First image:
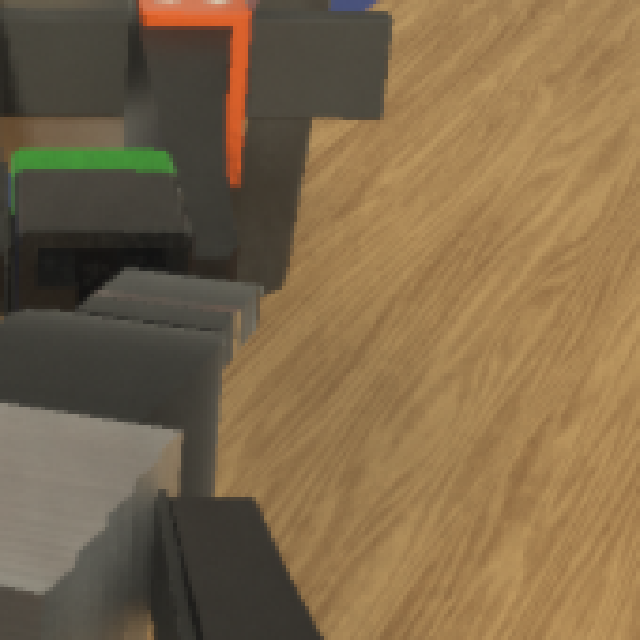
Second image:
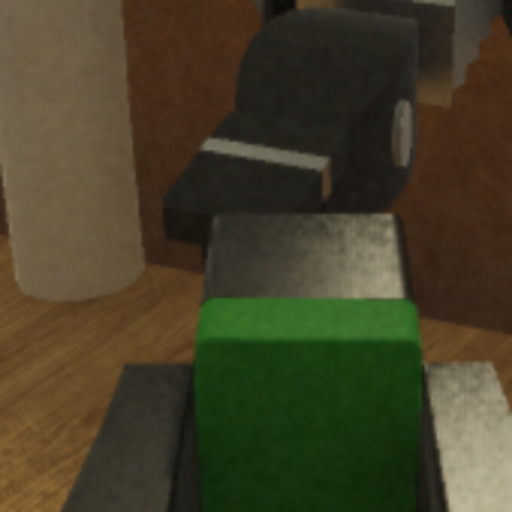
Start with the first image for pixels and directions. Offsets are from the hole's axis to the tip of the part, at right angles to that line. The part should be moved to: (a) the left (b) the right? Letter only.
a
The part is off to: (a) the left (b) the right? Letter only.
b
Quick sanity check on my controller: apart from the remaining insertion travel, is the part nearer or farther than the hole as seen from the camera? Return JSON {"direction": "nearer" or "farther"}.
{"direction": "farther"}
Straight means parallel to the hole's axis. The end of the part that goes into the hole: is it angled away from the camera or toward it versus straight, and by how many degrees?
Away from the camera, 15°
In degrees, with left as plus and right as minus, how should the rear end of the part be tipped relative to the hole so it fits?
-17°
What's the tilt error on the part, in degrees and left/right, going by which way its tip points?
17° right
